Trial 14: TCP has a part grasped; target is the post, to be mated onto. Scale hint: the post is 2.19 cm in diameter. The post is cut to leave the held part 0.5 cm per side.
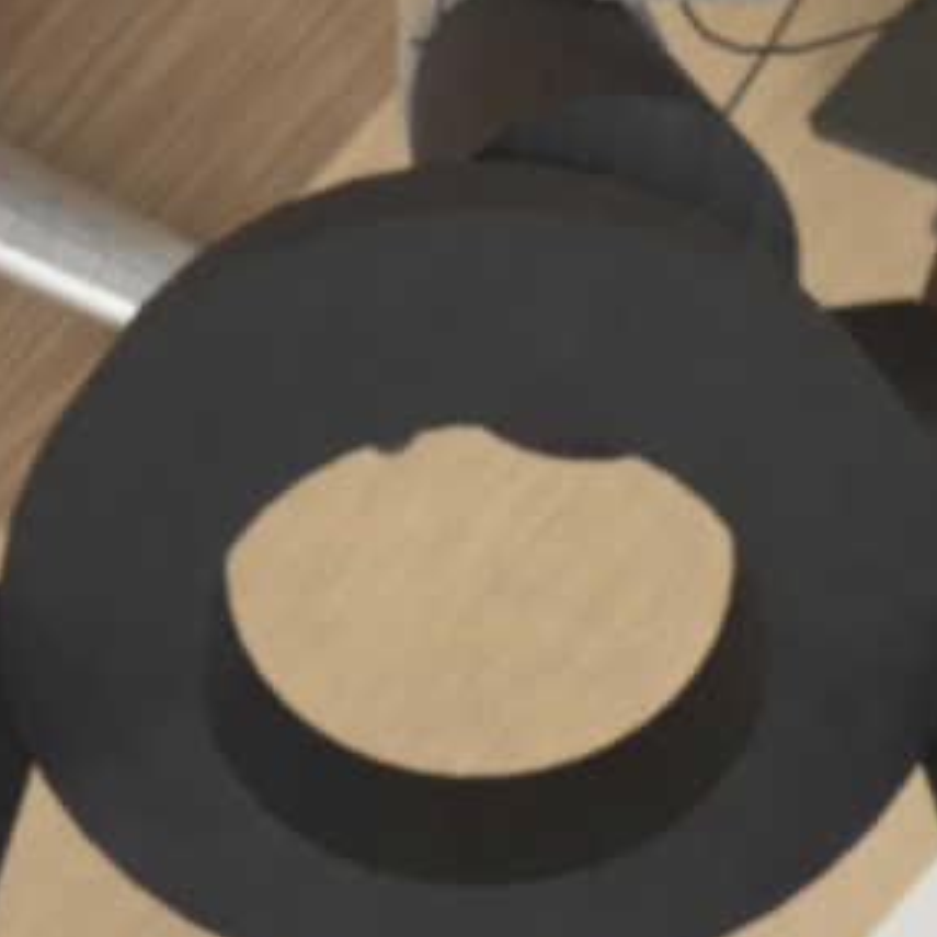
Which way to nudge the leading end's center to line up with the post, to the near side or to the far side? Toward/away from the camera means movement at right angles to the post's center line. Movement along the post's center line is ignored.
near side
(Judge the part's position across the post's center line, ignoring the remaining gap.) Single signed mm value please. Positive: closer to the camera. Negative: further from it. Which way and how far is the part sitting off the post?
-16.9
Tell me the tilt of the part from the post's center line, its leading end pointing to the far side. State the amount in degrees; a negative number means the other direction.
4.3
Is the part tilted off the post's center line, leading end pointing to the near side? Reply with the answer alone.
no
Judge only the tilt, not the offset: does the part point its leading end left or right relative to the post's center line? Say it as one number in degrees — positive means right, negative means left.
0.9
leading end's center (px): [481, 585]
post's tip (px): [607, 295]
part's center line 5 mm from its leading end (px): [483, 632]
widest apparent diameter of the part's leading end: 845 px
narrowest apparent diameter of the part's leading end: 718 px
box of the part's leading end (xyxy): [53, 160, 897, 880]
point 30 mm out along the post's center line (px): [737, 643]
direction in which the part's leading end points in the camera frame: [-0.03, -0.49, 0.87]
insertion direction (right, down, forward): [-0.06, -0.55, 0.83]
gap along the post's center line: 2.1 mm
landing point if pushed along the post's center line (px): [479, 566]
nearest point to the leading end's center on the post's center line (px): [612, 310]
